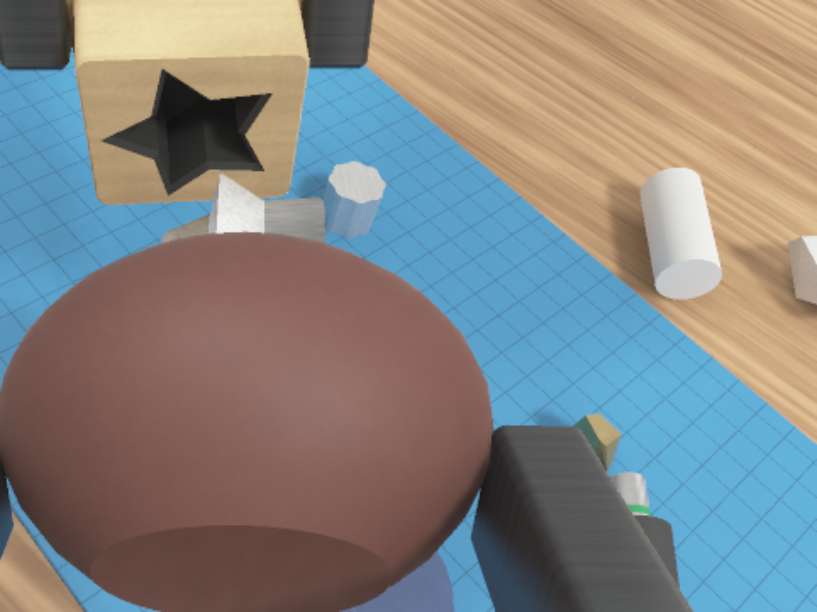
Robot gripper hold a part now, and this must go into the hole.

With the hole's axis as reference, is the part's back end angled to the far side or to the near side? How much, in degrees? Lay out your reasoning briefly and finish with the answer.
If it were straight, the part would be seen about 54° from end-on
It's seen about 47° from end-on
Its back end leans 54 - 47 = 7° to the near side, so its tip points to the far side
So: near side, 7 degrees
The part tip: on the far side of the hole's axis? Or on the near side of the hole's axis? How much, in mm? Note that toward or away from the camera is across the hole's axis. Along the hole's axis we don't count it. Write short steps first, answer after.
Tip at (249,232), hole at (194,137)
Gap along the axis ≈ 21.2 mm
Pushed straight in, it lands at (235,117)
Its miss has a component of 14.8 px to the near side
Scale that way ≈ 4.72 px/mm
Offset = 14.8 / 4.72 = 3.1 mm
So: near side, 3.1 mm
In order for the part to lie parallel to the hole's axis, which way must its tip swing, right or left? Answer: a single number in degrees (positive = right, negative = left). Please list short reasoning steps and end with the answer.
Tip at (249,232)
50 mm back along its center line: (240,574)
If it were straight, that would be at (293,587)
The difference has a component of 51.0 px left
At about 8.95 px/mm, that's 51.0 / 8.95 = 5.7 mm
Its back end leans asin(5.7 / 50) = 7° that way, so its tip points right
So: -7
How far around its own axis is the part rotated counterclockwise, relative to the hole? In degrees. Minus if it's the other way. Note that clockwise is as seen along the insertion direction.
3
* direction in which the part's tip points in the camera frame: [0.02, -0.85, 0.53]
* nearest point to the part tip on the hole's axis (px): (204,250)
